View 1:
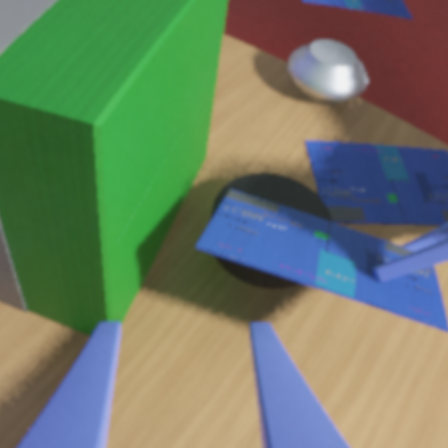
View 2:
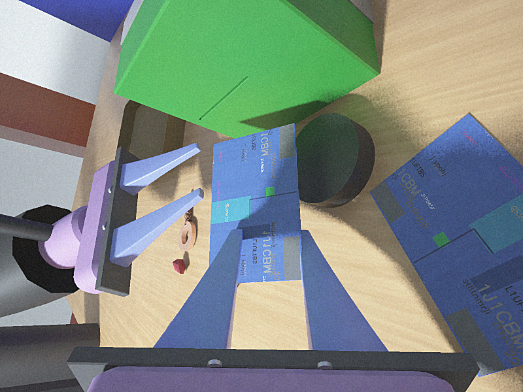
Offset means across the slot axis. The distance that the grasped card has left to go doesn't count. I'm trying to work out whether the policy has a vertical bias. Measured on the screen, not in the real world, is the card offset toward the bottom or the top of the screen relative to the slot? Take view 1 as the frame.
Bottom
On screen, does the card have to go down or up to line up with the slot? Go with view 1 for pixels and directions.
Up
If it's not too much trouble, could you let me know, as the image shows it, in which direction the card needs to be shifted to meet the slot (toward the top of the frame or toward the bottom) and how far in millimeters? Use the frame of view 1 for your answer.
Toward the top of the frame, 4.1 mm
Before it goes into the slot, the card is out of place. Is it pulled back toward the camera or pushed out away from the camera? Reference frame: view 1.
Pushed out
